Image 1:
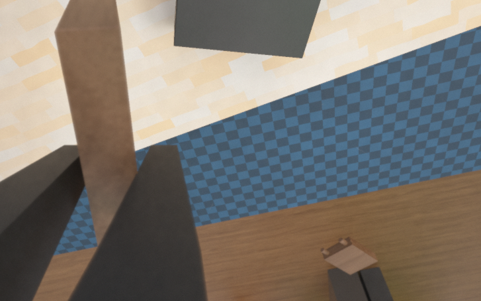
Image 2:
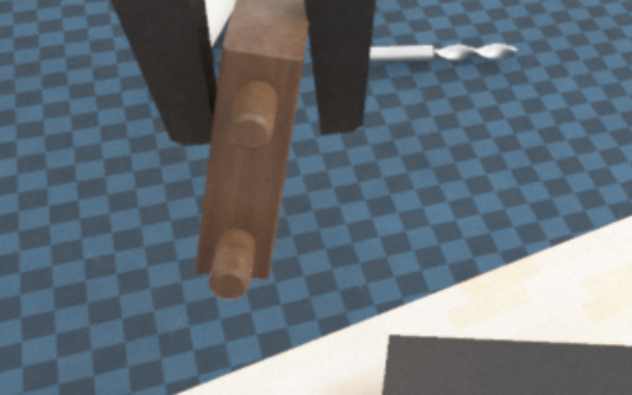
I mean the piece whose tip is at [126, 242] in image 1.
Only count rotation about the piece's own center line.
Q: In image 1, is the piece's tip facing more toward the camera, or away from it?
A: Away
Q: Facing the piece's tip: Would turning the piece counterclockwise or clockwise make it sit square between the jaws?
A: Counterclockwise
